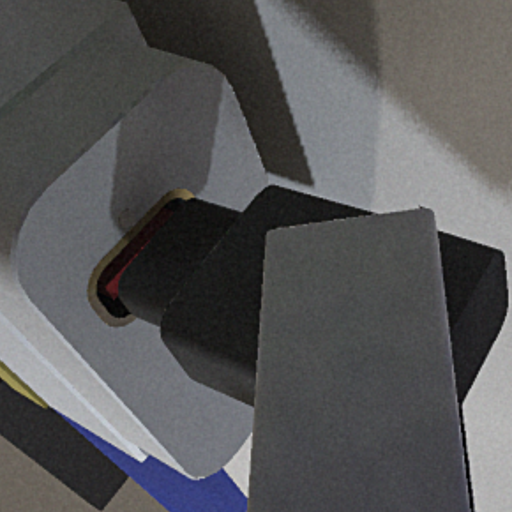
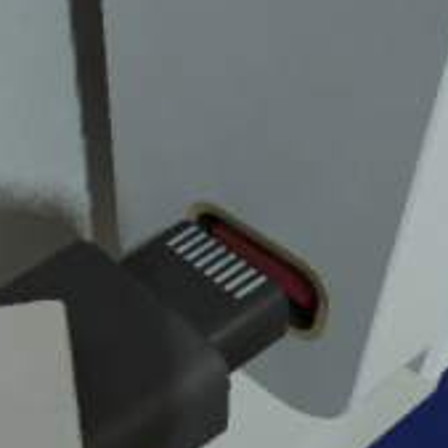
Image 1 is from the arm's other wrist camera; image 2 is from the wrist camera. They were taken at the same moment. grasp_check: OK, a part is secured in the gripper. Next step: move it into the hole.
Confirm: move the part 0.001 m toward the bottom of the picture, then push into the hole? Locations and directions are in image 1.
Not yet. Tilt the part's back end 3° toward the bottom of the picture, pivoting on its leading end. Then make that move, and push it straight in.
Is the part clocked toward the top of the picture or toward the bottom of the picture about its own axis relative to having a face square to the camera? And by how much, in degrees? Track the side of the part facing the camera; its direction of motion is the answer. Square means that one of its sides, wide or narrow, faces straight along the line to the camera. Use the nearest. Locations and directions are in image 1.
up, 27°
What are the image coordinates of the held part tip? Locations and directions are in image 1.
x=166, y=256
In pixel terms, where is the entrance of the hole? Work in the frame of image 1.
x=150, y=257
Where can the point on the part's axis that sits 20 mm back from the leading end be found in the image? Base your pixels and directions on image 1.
x=307, y=306
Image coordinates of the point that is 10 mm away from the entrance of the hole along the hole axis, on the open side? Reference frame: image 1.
x=214, y=286
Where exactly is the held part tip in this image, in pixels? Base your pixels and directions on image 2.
x=232, y=276
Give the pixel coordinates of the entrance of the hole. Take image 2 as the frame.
x=253, y=270
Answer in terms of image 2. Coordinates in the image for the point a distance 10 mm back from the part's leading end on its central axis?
x=152, y=330
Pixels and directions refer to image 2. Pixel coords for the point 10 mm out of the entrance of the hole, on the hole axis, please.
x=177, y=324
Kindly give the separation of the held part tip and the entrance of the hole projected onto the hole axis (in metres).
0.002 m
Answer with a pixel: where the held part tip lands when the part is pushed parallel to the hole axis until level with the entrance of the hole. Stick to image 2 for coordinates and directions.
x=246, y=266
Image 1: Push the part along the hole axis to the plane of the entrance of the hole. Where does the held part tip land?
x=154, y=251
